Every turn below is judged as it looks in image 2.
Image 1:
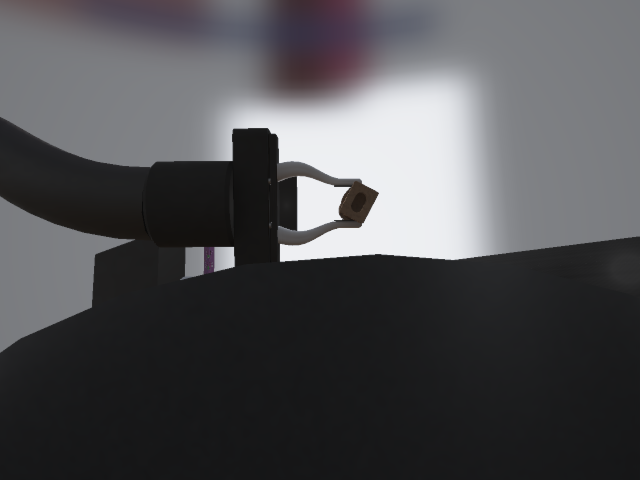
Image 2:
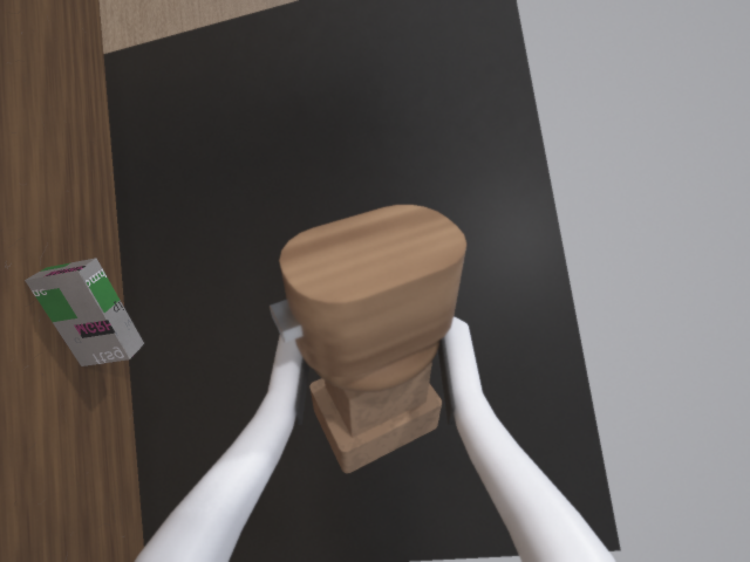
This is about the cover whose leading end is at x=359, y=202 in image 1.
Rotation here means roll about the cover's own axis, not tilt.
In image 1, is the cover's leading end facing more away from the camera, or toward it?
Toward
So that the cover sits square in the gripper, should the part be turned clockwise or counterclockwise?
Clockwise
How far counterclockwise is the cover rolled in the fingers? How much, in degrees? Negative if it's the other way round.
28
